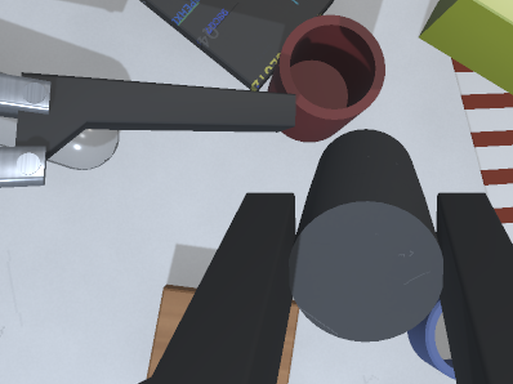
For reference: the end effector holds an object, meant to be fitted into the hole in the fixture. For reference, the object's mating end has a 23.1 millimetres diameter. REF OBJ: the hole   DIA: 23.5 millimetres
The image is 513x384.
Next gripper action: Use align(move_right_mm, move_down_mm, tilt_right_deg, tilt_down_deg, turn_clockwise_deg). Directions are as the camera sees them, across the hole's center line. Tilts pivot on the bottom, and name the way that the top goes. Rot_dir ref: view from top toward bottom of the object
align(-1.3, -32.0, 10, -25, 0)
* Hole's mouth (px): (333, 66)
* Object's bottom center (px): (365, 175)
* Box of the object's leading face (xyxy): [317, 129, 413, 219]
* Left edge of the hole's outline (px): (289, 64)
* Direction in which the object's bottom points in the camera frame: [0.00, -0.28, 0.96]
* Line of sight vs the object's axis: 21°
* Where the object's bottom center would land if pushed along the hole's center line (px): (337, 185)
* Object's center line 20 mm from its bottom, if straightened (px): (387, 167)
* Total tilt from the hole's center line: 28°
